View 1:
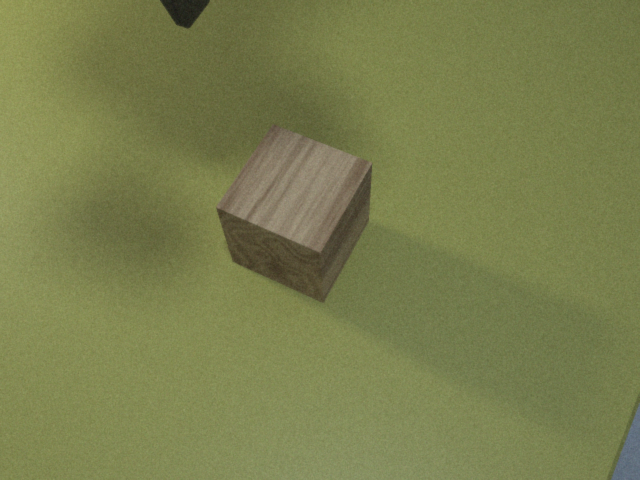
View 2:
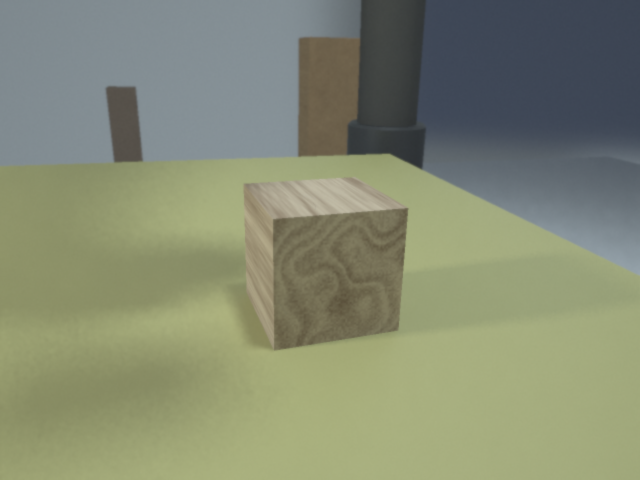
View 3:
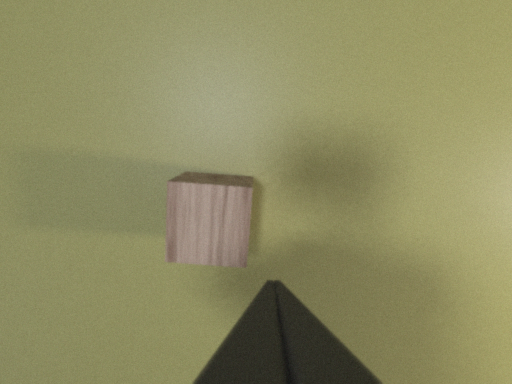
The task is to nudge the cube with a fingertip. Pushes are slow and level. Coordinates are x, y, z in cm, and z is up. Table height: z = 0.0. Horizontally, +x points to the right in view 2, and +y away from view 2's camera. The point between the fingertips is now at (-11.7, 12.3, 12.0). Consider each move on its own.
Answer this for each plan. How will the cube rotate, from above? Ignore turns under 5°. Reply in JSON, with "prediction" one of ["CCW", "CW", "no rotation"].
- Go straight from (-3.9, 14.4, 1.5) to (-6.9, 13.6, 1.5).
{"prediction": "no rotation"}
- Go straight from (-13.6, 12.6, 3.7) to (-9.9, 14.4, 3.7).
{"prediction": "CW"}
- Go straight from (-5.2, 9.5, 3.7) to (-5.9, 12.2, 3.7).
{"prediction": "CCW"}
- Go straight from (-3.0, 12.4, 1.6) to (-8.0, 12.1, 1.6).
{"prediction": "CW"}
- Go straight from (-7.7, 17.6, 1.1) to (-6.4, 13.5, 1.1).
{"prediction": "CW"}
